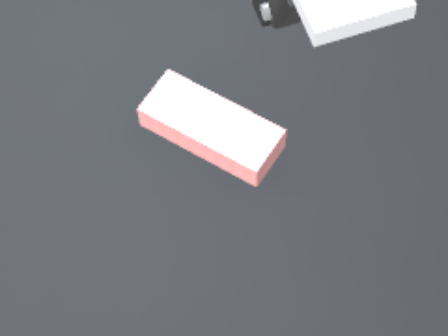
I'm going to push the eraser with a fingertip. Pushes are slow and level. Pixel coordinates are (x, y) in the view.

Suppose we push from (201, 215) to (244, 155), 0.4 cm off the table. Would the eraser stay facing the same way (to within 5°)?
No
